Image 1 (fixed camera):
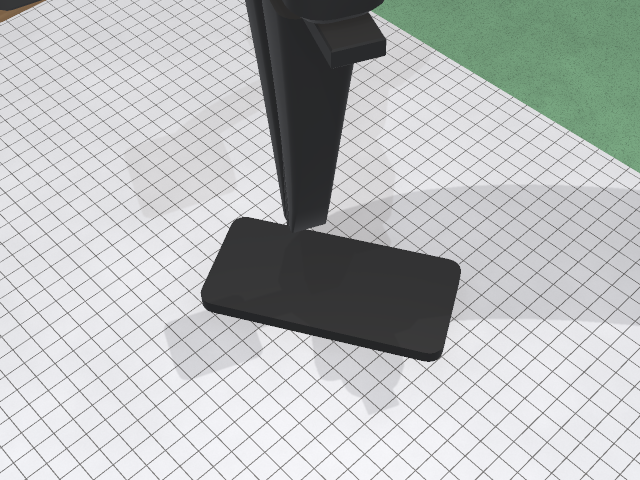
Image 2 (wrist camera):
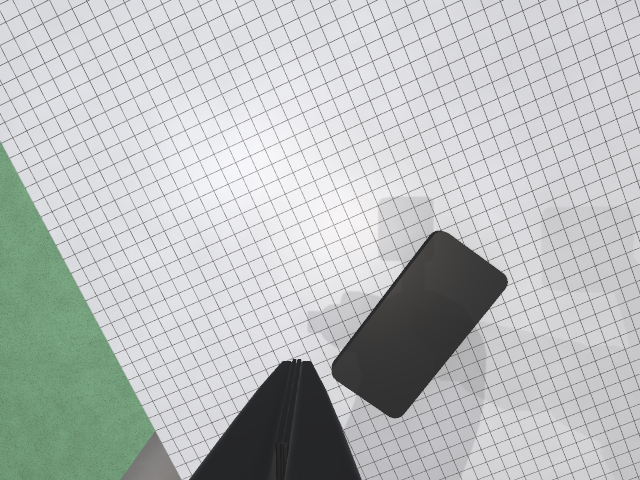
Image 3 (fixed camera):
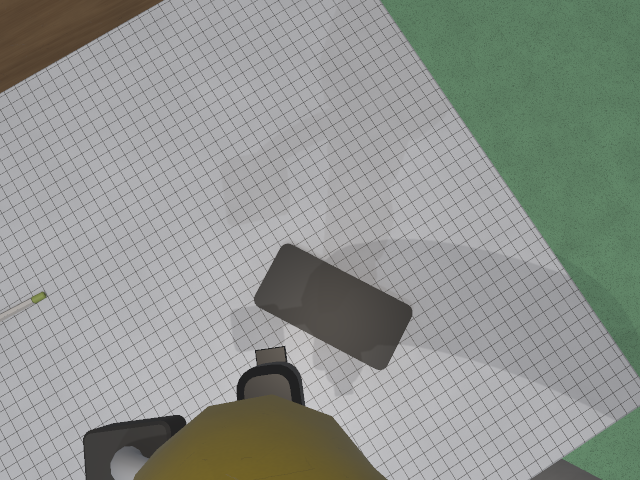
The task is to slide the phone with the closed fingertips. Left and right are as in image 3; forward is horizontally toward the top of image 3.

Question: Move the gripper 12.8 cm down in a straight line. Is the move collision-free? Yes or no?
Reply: Yes
